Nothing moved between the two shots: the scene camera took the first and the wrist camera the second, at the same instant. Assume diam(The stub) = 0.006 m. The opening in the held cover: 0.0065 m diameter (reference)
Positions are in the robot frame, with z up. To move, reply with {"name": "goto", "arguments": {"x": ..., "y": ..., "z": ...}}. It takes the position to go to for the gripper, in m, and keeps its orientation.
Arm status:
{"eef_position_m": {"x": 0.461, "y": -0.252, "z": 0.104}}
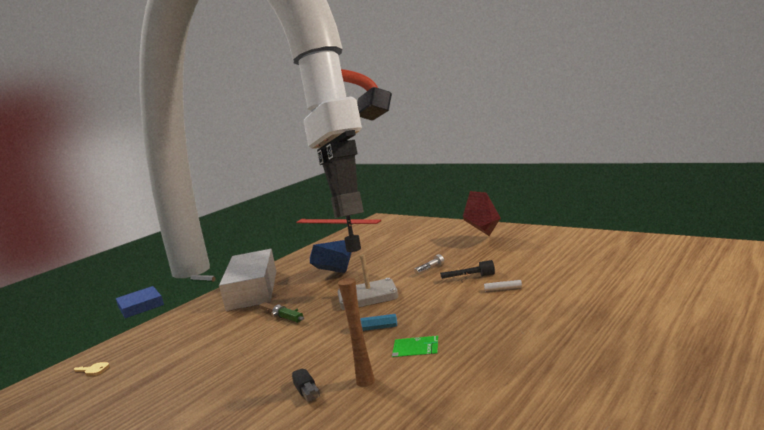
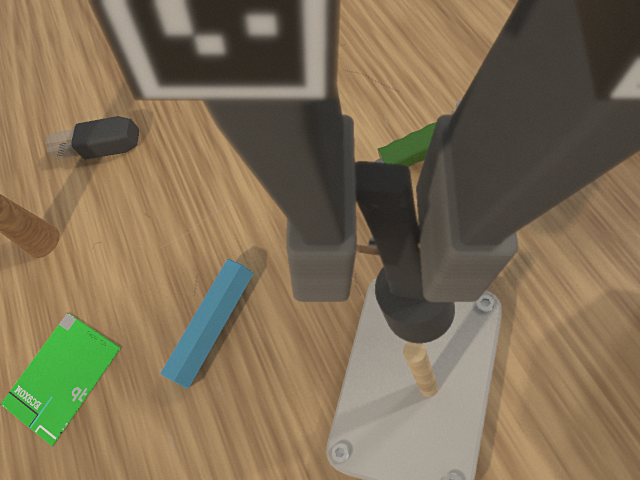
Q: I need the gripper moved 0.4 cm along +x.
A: {"name": "goto", "arguments": {"x": 0.465, "y": -0.252, "z": 0.104}}
